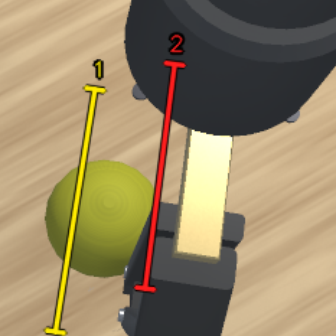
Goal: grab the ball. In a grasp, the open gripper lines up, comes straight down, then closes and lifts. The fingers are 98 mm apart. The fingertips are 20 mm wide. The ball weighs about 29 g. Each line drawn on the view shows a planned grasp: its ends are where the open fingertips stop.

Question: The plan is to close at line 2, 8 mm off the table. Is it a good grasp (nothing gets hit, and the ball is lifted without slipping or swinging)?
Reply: No
